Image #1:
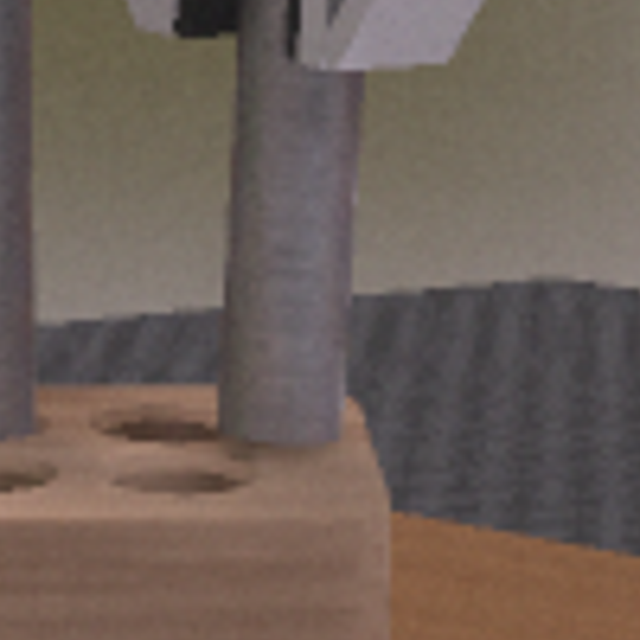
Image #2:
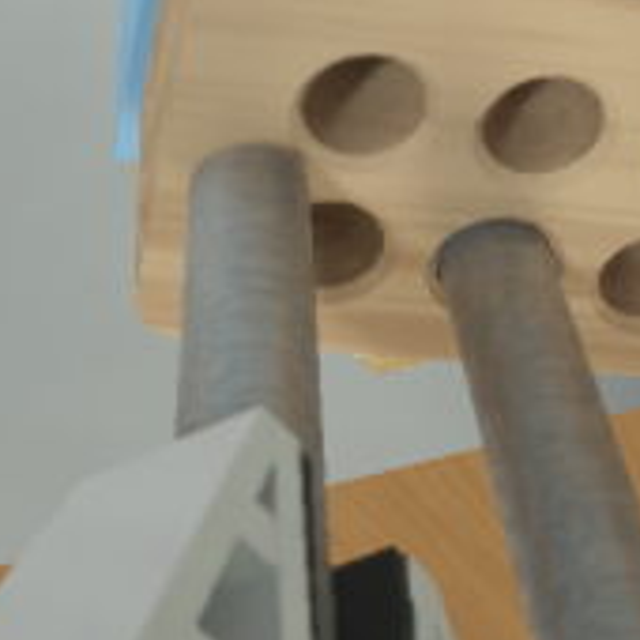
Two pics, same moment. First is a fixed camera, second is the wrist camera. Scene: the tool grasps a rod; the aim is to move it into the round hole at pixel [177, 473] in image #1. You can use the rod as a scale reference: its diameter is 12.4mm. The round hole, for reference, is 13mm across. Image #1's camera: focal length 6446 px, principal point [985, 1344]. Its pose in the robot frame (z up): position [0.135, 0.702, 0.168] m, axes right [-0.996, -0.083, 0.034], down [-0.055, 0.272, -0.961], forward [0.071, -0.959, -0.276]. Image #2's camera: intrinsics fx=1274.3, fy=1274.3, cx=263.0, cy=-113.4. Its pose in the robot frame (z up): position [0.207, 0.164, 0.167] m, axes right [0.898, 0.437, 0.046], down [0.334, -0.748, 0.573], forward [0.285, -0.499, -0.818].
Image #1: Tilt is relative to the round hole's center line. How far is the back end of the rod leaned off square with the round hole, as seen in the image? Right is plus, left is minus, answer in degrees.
3°
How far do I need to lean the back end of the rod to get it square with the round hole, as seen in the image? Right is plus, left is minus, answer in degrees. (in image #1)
-3°
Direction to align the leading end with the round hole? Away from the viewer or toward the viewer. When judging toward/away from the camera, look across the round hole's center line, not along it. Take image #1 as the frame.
toward
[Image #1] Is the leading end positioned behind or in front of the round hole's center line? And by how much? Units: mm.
behind, 10.4 mm
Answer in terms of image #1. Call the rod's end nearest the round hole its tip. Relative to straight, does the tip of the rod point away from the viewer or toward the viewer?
toward
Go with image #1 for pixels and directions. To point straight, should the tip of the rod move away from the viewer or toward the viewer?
away
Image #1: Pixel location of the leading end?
[279, 430]
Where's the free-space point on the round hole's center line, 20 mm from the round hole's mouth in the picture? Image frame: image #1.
[178, 269]
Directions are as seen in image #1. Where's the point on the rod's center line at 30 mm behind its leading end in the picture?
[297, 125]
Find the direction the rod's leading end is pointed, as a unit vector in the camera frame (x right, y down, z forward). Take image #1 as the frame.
[-0.09, 0.94, 0.33]
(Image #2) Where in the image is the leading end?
[249, 189]
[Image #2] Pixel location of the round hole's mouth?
[366, 114]
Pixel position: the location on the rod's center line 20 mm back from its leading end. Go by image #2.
[249, 350]
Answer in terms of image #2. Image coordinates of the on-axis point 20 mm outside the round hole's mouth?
[397, 259]
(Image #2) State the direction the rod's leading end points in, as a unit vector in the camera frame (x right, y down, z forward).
[-0.01, -0.51, 0.86]
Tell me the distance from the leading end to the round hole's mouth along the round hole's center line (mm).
1.8 mm
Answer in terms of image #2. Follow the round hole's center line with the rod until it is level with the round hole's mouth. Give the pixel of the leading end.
[248, 177]
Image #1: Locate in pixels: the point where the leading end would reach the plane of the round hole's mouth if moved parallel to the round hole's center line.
[279, 448]
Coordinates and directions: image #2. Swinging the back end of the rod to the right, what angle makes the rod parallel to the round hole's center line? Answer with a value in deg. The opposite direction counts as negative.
4
